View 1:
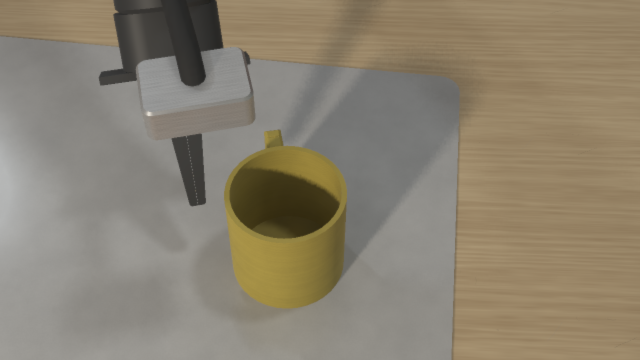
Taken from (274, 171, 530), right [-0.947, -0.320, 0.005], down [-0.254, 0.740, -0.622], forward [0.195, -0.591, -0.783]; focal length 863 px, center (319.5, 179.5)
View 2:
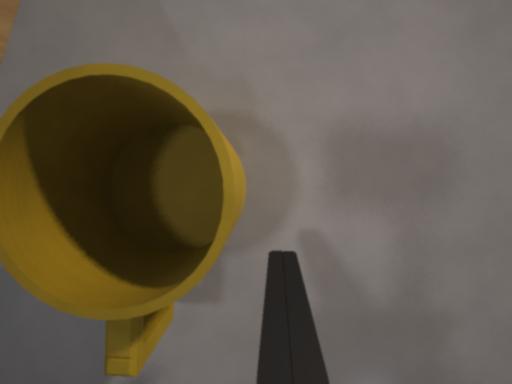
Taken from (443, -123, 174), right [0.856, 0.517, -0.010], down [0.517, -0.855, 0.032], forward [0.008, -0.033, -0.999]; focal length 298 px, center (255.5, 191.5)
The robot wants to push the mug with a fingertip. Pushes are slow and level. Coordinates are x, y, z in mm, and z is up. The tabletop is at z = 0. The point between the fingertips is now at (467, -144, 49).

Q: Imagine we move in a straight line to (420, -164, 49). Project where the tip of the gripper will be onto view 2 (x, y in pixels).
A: (161, 236)

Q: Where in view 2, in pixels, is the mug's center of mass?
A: (156, 202)

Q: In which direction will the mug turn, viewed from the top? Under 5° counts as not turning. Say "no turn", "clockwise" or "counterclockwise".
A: clockwise

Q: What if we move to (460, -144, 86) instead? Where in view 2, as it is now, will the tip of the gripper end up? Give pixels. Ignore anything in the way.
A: (270, 273)

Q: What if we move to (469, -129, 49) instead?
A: (303, 226)

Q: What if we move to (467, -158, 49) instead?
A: (264, 282)

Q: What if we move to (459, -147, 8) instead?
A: (261, 234)

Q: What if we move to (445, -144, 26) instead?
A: (239, 219)

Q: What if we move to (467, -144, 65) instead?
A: (285, 264)
